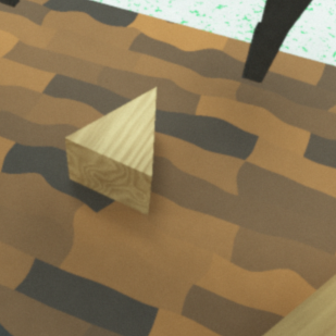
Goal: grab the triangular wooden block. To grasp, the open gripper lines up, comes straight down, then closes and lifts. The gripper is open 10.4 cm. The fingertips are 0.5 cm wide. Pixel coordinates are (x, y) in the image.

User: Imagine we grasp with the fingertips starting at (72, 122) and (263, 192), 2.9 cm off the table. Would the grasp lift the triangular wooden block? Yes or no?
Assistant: Yes
